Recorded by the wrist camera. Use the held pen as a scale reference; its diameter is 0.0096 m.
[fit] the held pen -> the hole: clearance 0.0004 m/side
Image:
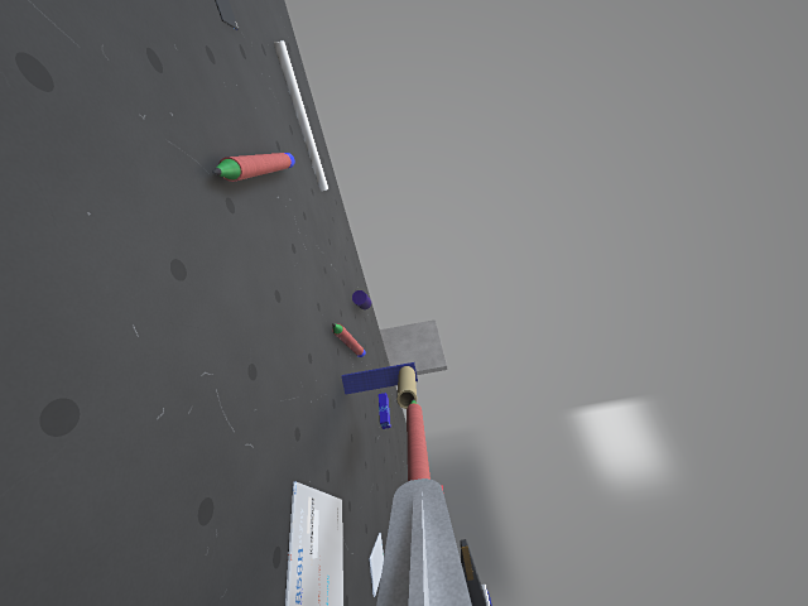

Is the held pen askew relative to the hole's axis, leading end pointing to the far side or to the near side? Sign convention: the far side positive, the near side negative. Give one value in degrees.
-2.3
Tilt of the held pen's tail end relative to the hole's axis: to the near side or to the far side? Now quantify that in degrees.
far side, 2.3 deg
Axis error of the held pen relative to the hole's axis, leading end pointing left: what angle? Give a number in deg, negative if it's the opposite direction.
0.5
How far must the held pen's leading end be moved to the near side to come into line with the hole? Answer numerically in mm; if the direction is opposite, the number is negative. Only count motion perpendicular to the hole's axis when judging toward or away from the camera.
-1
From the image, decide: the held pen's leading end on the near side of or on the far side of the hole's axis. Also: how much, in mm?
near side, 1 mm
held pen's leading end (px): [413, 400]
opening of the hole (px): [406, 399]
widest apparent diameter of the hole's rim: 15 px
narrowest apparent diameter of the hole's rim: 15 px
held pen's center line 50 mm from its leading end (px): [416, 441]
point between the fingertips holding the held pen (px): [422, 505]
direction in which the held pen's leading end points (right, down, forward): [0.00, -0.13, 0.99]
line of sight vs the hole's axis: 21.7 deg
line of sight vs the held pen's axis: 24.1 deg
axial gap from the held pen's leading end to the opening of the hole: 4 mm
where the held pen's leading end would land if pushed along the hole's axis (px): [413, 398]
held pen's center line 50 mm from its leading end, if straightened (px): [415, 438]
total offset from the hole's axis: 4 mm
